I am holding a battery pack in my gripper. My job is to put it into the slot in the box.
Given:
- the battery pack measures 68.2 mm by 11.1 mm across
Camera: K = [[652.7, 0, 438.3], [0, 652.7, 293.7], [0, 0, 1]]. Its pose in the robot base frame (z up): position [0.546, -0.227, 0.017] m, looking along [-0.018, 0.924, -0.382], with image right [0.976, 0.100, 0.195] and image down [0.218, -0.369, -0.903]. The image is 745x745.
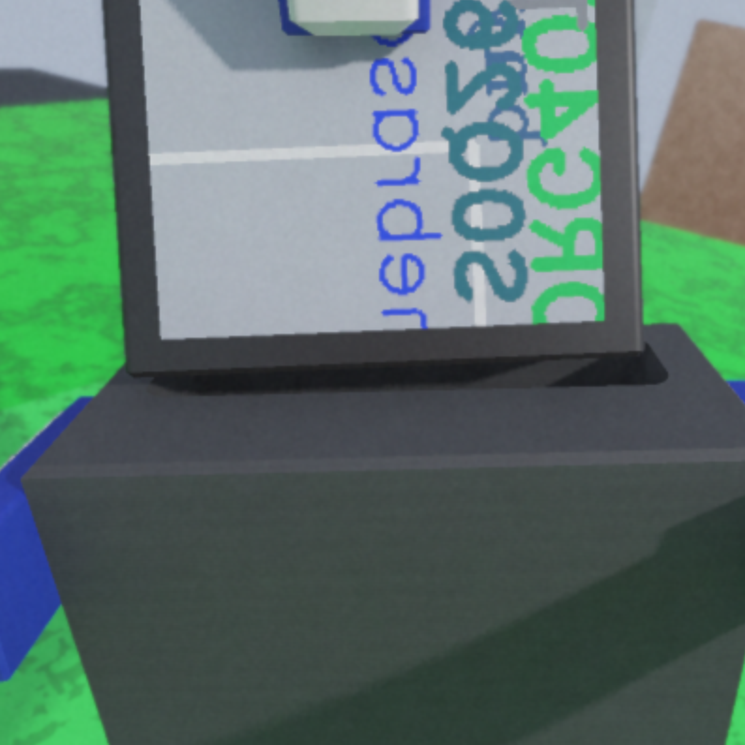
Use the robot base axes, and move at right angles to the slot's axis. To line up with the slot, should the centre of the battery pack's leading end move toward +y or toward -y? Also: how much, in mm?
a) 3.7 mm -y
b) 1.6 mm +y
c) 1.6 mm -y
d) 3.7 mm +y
d

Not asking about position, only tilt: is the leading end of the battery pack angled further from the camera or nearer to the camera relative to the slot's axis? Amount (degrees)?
nearer, 20.1°

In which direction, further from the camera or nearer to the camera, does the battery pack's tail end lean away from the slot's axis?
further

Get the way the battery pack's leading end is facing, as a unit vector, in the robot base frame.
[0.26, -0.32, -0.91]

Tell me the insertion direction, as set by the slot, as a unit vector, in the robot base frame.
[0.21, 0.02, -0.98]

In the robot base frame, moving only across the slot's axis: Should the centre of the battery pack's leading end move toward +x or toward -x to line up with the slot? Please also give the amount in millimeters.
+x, 2.3 mm

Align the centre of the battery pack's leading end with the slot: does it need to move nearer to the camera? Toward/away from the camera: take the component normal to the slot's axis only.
no
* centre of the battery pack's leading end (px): (387, 361)
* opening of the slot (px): (409, 364)
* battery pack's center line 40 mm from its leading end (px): (374, 67)
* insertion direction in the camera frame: [0.02, 0.92, 0.39]
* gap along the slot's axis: 2.4 mm
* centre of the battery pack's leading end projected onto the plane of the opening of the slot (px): (388, 376)
